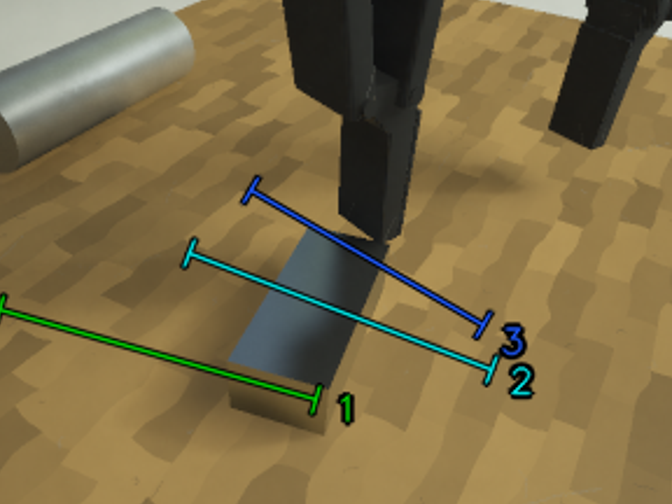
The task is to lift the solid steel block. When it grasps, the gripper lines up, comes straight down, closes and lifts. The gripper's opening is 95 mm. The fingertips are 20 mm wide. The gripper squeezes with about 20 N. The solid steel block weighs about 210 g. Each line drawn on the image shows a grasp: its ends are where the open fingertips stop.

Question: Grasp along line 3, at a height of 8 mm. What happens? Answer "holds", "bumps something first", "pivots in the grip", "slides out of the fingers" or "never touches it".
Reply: slides out of the fingers
